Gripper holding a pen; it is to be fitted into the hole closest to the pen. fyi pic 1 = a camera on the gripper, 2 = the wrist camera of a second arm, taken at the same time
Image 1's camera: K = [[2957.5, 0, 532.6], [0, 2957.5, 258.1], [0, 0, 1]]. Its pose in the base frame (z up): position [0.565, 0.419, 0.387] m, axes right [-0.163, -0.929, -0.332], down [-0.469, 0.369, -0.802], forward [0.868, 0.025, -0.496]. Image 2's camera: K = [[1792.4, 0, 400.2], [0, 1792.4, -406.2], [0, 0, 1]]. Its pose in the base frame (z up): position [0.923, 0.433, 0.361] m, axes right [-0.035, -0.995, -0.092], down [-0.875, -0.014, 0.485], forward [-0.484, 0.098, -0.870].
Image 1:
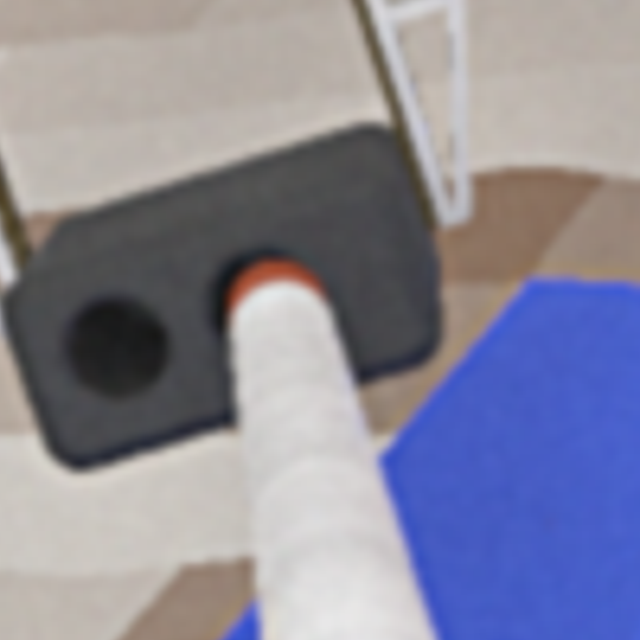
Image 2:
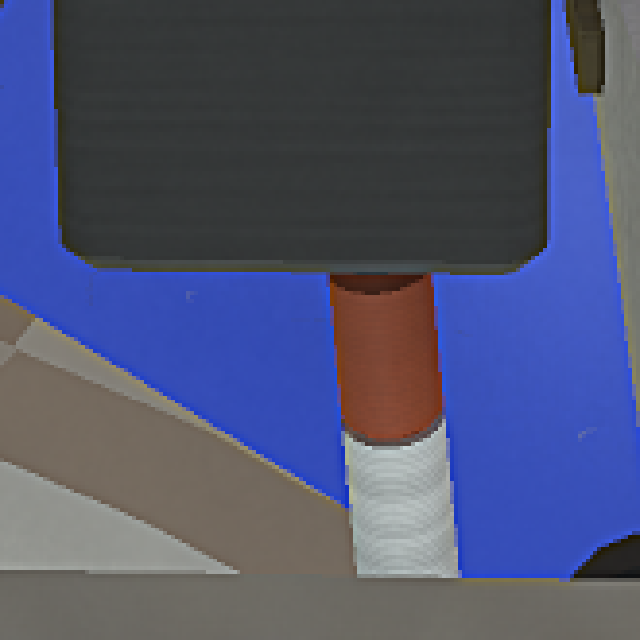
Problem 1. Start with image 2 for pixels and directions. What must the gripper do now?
Tilt the pen's rear end 5° left, pivoting on its leading end. Move the pen 1.6 mm left. Then slide it straight in.
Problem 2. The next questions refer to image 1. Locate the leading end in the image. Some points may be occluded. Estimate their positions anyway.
(277, 307)
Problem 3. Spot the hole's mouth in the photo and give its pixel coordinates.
(261, 305)
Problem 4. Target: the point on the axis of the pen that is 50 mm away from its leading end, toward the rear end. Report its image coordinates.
(298, 408)
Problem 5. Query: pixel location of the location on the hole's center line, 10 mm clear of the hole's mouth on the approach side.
(255, 325)
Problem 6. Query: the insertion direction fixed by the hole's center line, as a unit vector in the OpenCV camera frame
[-0.04, -0.16, 0.99]
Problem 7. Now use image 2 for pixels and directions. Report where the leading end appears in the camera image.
(378, 254)
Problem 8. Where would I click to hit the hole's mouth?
(359, 229)
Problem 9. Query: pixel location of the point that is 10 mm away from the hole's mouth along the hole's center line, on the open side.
(359, 340)
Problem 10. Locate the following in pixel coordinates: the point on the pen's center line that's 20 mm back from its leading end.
(398, 473)
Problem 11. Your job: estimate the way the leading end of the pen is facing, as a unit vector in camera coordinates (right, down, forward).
[-0.08, -0.99, -0.15]
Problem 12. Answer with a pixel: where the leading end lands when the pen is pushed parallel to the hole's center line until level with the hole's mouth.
(378, 228)
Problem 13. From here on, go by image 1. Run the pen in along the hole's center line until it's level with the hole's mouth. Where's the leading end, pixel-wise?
(278, 302)
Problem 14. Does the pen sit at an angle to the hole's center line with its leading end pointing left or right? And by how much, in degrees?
Left, 4°
